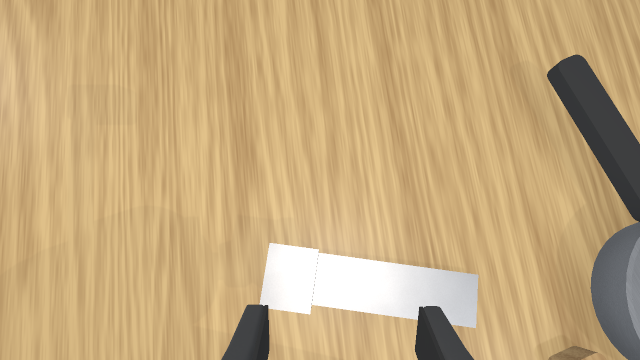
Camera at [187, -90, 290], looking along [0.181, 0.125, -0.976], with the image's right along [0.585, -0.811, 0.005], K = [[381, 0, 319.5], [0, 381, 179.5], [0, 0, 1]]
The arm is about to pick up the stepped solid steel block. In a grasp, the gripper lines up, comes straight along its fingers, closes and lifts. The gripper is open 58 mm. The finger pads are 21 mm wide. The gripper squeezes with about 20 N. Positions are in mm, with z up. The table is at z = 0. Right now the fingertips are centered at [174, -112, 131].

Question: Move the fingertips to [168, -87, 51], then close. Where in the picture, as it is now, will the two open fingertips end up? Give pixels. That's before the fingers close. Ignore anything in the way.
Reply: [246, 289] and [343, 290]

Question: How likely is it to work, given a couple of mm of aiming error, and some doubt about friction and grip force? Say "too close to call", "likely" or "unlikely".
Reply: likely

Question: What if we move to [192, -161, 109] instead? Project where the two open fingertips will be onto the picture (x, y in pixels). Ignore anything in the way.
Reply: [389, 353] and [520, 355]
